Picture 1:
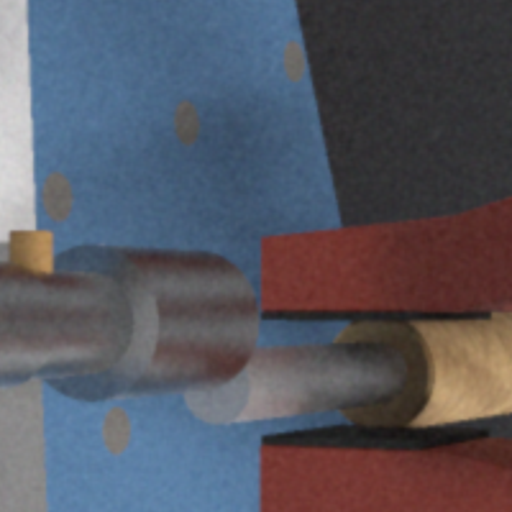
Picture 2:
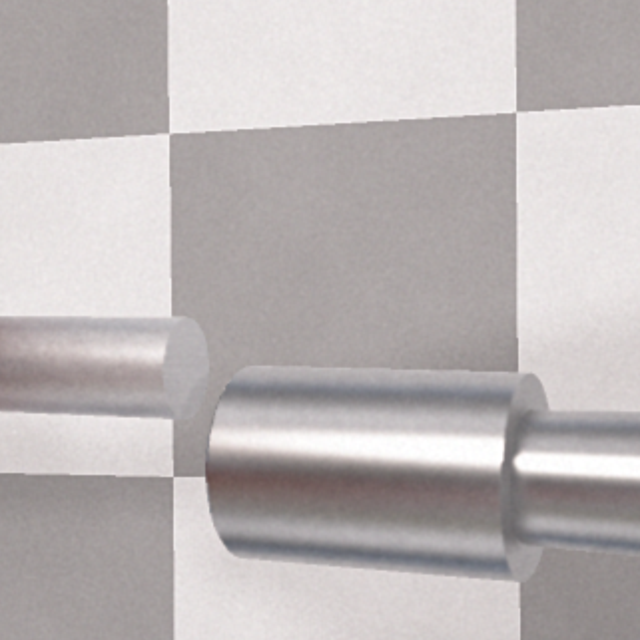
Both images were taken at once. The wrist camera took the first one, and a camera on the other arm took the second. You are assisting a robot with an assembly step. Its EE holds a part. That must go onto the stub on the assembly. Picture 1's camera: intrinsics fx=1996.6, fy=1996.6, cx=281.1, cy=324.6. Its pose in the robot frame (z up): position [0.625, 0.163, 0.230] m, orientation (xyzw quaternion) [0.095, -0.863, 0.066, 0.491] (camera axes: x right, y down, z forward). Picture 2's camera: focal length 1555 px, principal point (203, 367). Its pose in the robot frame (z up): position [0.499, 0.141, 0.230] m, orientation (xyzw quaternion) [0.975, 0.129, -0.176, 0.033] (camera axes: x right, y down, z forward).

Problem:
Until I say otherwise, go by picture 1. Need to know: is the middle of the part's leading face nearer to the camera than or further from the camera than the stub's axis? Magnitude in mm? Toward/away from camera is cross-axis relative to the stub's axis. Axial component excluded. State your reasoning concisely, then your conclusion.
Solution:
Picture 1: leading end at (196, 321), stub at (216, 386)
Picture 2: leading end at (246, 461), stub at (186, 368)
Let g be the gap along the axis, d the offset away from picture 1's camera, and s the offset downward in picture 1
s ≈ -6.6 mm
In picture 1 it looks 1.4 mm out along the axis: 0.45 g + 0.89 d + 0.03 s = 1.4
In picture 2 it looks 4.5 mm out along the axis: 0.89 g + 0.45 d - 0.03 s = 4.5
Solving: g = 5.3 mm, d = -0.9 mm
=> 0.9 mm nearer

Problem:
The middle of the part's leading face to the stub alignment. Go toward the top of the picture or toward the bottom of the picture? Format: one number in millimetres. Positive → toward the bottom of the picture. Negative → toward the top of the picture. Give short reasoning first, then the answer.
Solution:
Leading end at (196, 321), stub at (216, 386)
Gap along the axis ≈ 5.3 mm
Pushed straight on, it lands at (220, 320)
Its miss has a component of 65.6 px toward the top of the picture
Scale that way ≈ 9.92 px/mm
Offset = 65.6 / 9.92 = 6.6 mm
=> 6.6
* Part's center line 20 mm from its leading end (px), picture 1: (93, 323)
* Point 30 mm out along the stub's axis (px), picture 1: (61, 399)
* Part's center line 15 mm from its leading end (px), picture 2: (445, 472)
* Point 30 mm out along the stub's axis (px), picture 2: (592, 379)
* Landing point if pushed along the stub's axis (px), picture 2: (181, 458)
